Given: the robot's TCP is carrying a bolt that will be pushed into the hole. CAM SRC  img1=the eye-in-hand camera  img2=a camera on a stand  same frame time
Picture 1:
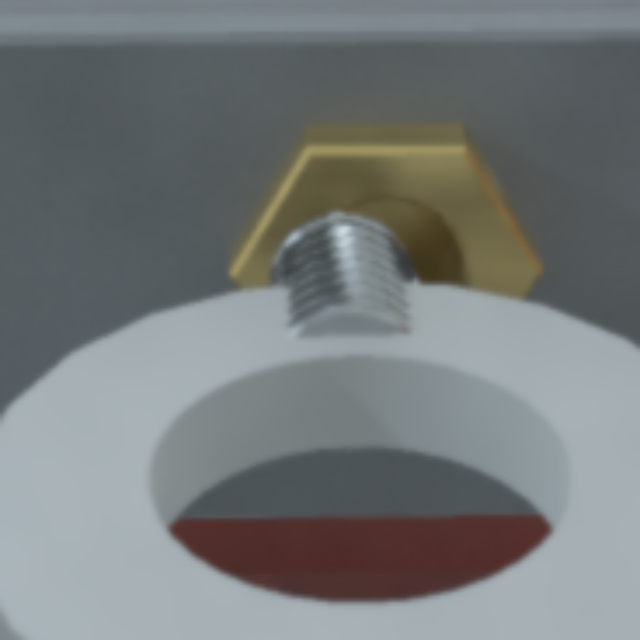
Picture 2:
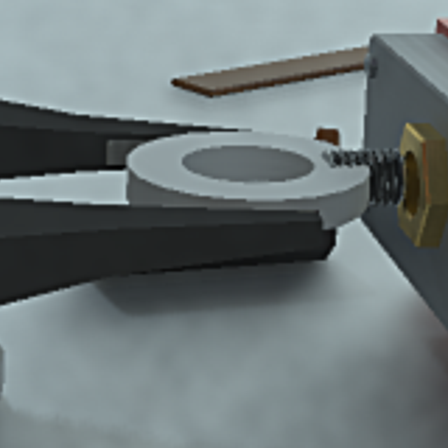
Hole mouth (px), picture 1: [386, 275]
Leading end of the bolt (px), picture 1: [341, 277]
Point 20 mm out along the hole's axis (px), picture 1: [398, 443]
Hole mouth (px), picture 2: [410, 184]
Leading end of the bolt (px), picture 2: [399, 177]
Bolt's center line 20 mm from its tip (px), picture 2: [284, 180]
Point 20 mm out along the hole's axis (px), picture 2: [293, 186]
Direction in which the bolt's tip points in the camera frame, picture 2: [0.97, -0.01, 0.23]
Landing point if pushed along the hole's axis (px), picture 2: [405, 177]
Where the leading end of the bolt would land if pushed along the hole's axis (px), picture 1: [341, 270]
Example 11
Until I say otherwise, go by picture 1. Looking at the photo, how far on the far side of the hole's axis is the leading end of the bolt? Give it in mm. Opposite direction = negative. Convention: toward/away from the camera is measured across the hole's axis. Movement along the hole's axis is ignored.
-1
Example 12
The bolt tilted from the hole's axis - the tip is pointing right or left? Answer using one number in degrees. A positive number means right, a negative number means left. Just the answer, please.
-2
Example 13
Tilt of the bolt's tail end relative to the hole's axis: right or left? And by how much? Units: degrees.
Right, 2 degrees
